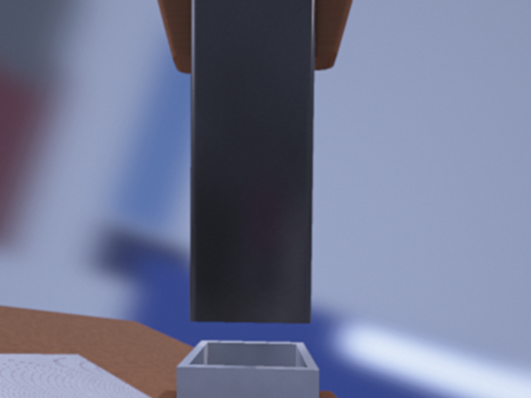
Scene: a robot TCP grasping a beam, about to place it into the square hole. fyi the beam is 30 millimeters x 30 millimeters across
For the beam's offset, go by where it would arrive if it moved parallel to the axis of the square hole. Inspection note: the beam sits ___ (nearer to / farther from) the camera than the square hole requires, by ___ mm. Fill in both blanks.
Nearer to, 6.3 mm

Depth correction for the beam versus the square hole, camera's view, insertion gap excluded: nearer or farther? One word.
farther
